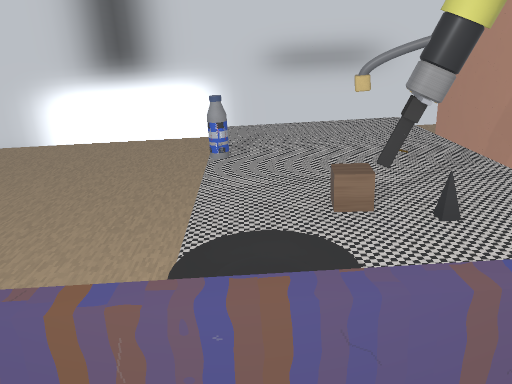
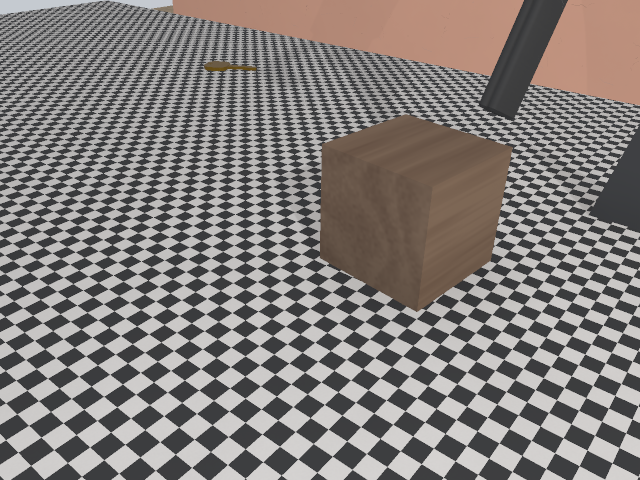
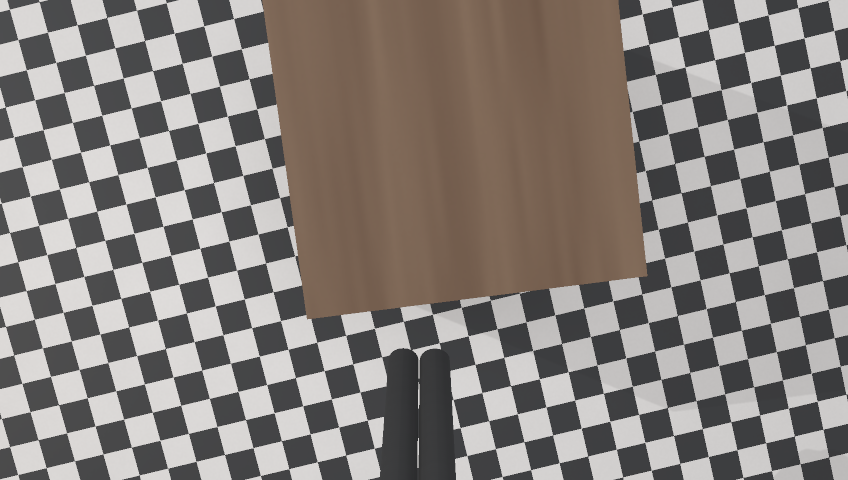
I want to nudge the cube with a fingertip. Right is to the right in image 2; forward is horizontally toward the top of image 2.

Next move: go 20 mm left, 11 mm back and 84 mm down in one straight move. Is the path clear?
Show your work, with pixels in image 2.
Path of the gripper's tip: [495, 113] to [439, 266]
Height above the table: 72 mm to -12 mm
After 19 mm, a finger hits the cube at [476, 145].
Answer: No.
